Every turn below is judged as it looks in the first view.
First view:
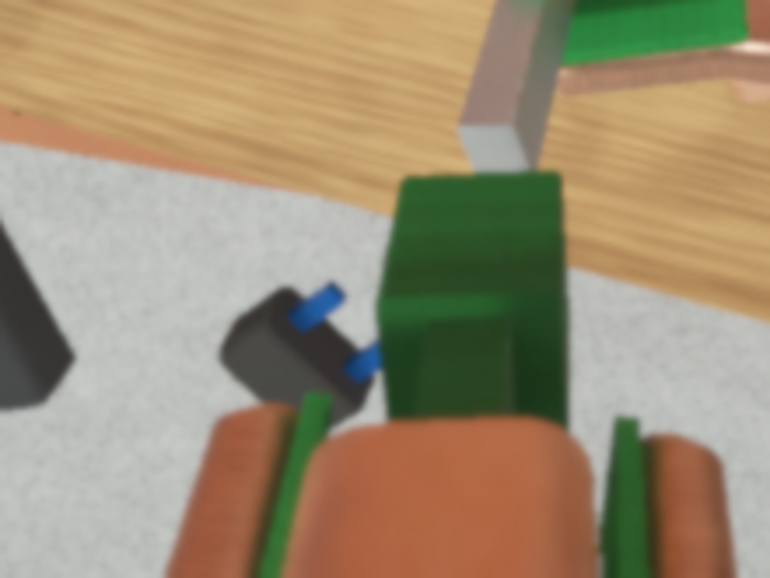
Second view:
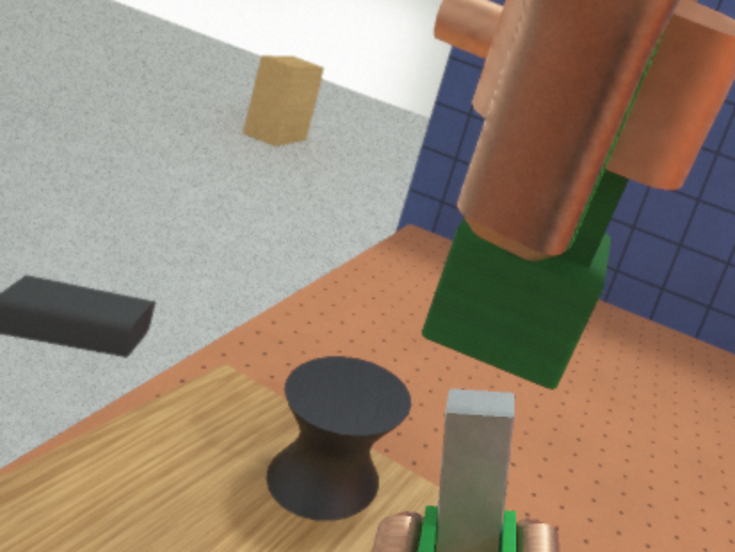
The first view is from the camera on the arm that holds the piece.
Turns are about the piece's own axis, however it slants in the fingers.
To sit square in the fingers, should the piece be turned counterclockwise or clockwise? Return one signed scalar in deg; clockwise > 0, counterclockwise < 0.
8
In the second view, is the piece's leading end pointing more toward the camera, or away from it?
away
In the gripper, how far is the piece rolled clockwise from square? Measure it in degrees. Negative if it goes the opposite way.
-8
